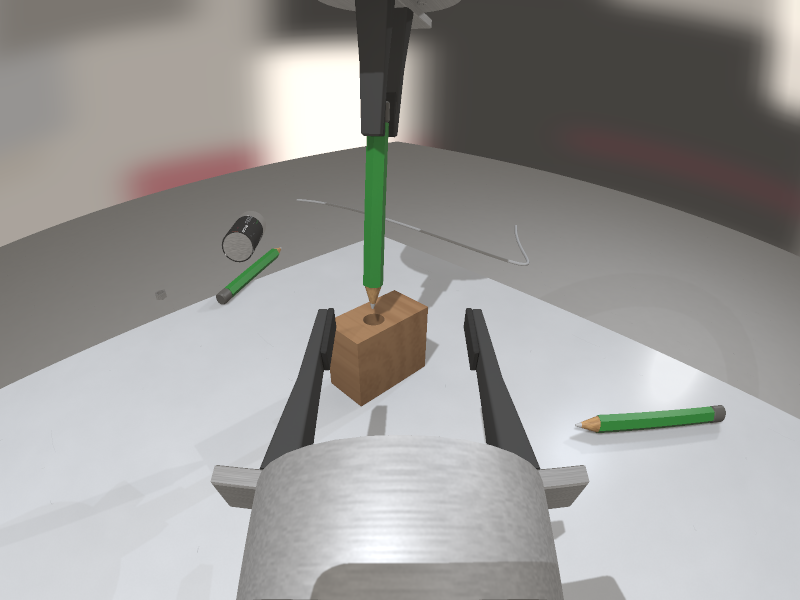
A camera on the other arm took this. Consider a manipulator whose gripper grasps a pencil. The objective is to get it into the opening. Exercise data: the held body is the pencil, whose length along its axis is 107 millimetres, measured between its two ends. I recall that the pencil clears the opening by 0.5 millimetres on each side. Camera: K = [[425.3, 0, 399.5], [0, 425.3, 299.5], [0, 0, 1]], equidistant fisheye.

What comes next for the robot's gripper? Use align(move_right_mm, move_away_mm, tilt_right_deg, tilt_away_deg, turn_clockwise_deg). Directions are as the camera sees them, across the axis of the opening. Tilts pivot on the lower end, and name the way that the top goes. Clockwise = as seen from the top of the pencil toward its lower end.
align(0.4, 0.2, -2, -9, 0)
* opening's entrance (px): (373, 319)
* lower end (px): (372, 308)
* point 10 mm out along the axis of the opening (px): (373, 303)
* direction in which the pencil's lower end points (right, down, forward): [-0.04, 0.93, 0.36]

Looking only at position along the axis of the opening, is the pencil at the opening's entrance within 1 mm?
no
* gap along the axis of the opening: 7.0 mm
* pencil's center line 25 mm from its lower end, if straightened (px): (371, 266)
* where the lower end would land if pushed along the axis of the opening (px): (372, 319)
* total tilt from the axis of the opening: 9°
